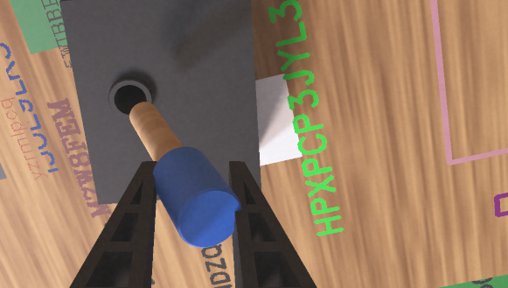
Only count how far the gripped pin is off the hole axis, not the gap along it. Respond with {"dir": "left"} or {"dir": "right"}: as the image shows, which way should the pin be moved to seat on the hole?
{"dir": "left"}

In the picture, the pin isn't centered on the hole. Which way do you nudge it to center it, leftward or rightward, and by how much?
Leftward, 4.9 mm

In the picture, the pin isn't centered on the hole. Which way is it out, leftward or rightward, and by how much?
Rightward, 4.9 mm

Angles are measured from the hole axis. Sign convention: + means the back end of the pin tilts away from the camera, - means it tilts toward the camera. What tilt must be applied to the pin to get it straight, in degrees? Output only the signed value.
+7

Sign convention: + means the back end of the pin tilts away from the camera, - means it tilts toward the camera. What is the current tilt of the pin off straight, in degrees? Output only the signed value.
-7

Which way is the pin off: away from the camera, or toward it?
toward

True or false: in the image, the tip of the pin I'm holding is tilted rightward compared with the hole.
False
